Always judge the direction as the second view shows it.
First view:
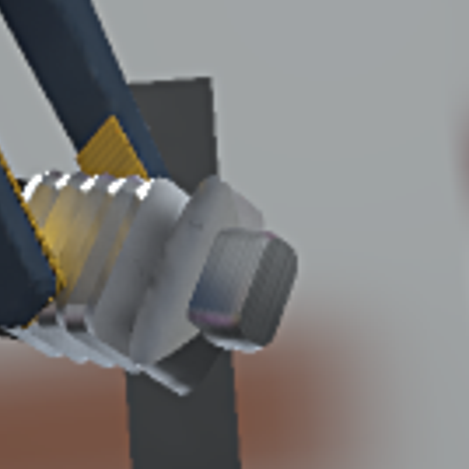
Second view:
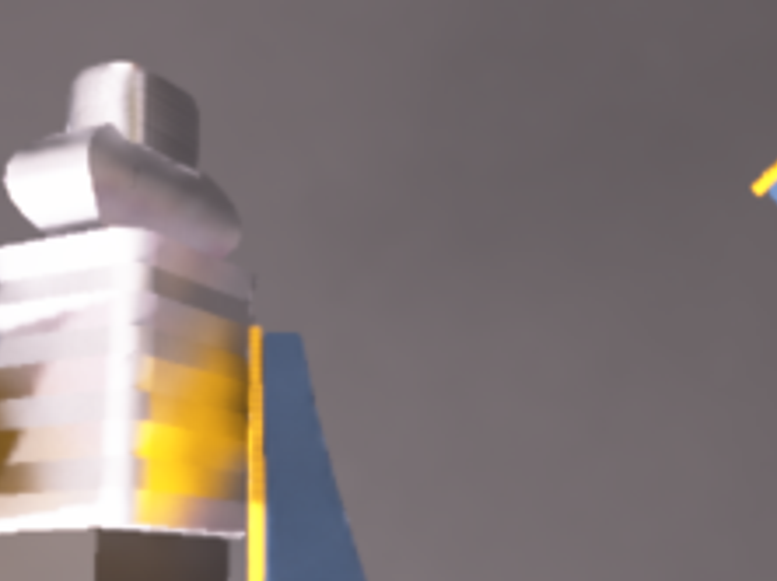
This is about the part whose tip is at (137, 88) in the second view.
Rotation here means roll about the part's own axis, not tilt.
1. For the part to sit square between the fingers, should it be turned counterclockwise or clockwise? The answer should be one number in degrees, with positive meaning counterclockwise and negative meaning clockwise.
-31
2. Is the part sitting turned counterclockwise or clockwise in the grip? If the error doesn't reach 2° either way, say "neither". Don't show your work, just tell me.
Counterclockwise
